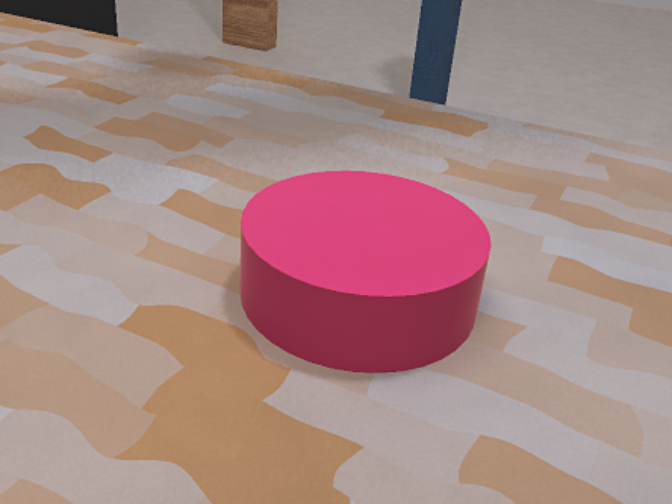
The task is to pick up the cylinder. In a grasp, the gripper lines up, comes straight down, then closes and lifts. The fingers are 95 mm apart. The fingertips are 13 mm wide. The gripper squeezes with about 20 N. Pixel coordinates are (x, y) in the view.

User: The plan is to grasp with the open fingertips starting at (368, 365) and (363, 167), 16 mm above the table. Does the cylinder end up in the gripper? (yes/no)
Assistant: yes
